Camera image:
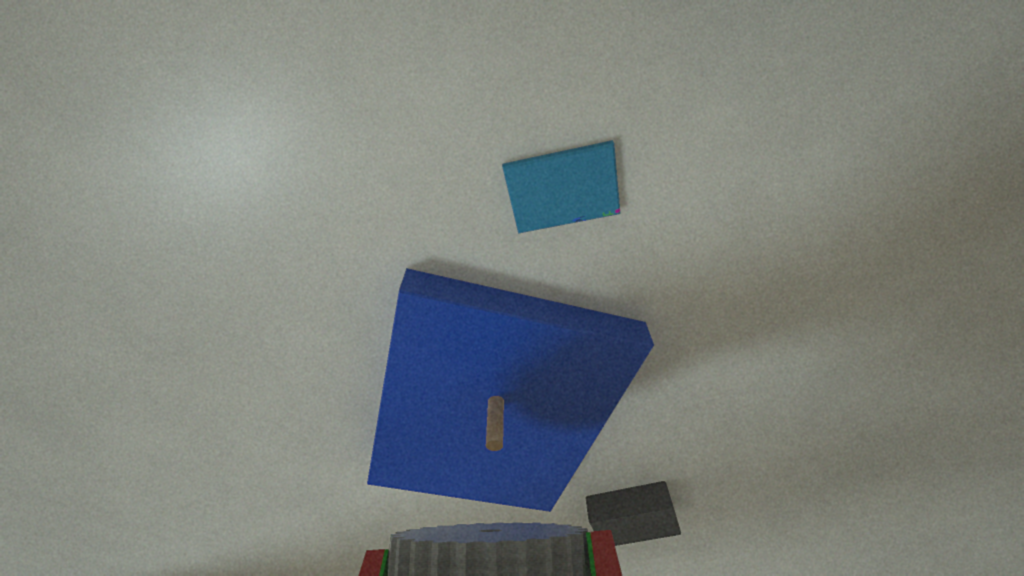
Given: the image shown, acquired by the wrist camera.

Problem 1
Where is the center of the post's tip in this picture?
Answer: (494, 445)
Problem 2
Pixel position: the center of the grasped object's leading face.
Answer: (490, 530)
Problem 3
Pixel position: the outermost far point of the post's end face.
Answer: (494, 451)
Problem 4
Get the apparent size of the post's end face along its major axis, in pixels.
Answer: 17
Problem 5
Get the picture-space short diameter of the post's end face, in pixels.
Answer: 11
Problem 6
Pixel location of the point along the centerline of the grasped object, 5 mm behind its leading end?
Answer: (490, 553)
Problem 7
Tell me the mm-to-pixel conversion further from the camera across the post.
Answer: 2.0
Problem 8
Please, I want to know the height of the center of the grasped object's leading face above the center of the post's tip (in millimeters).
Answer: 25
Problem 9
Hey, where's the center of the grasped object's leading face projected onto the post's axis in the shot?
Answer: (491, 532)
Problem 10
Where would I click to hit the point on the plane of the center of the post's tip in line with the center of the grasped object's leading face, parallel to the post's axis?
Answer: (493, 443)
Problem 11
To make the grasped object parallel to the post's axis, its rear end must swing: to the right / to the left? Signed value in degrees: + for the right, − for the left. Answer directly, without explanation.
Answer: -2.7
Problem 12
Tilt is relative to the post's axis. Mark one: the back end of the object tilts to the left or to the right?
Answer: right
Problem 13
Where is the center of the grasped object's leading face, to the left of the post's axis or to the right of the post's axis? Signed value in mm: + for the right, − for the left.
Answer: 0
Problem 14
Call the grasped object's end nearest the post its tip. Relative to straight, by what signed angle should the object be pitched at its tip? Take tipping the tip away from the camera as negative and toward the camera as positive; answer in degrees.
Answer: -31.3°
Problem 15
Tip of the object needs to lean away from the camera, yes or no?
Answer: Yes
